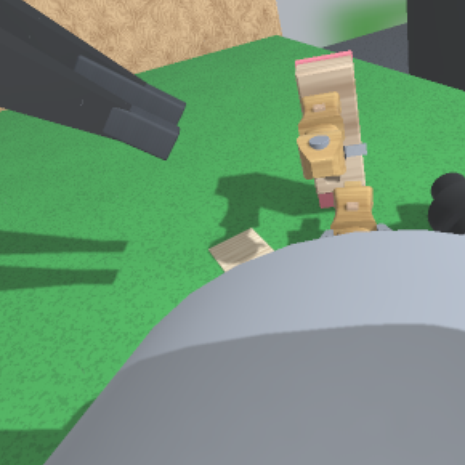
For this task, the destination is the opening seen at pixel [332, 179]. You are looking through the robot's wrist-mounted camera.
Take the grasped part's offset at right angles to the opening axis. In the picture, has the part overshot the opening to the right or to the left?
It has overshot to the right.

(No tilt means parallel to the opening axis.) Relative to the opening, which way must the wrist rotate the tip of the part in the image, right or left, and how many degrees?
Left, 3 degrees

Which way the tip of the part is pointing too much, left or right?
It points too much to the right.

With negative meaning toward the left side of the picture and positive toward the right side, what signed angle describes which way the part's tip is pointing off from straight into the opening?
+3°

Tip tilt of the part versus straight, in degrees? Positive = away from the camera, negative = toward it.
+4°

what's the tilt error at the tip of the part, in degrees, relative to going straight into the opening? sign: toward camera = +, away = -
-4°

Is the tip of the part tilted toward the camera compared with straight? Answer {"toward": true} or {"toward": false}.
{"toward": false}
